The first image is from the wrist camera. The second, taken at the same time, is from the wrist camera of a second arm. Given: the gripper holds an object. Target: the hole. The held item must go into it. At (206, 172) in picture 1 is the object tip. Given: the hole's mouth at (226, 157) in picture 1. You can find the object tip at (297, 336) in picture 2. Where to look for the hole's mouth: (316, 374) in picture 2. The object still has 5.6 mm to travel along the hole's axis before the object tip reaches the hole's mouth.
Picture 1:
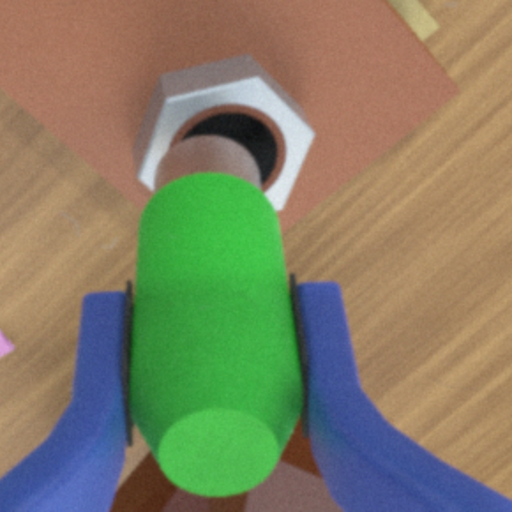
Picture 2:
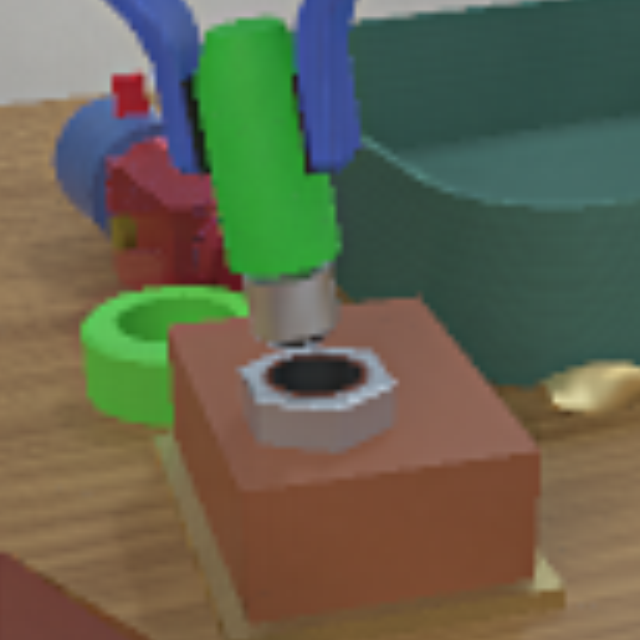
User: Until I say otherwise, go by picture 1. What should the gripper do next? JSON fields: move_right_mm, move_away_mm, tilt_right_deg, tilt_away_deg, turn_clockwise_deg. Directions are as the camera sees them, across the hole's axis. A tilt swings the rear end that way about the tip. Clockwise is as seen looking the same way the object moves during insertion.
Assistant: {"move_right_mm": 3.5, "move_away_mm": 2.3, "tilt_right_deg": 8, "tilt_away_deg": 1, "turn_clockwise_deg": 0}
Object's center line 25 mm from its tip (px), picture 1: (211, 287)
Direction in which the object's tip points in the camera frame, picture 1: [-0.03, -0.44, 0.90]
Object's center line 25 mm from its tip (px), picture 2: (273, 189)
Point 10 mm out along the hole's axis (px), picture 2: (314, 318)
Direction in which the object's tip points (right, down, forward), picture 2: [0.13, 0.88, 0.46]
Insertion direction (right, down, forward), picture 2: [0.00, 0.87, 0.50]
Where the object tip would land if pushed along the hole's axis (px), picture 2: (298, 367)
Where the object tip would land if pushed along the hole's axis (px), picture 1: (200, 151)
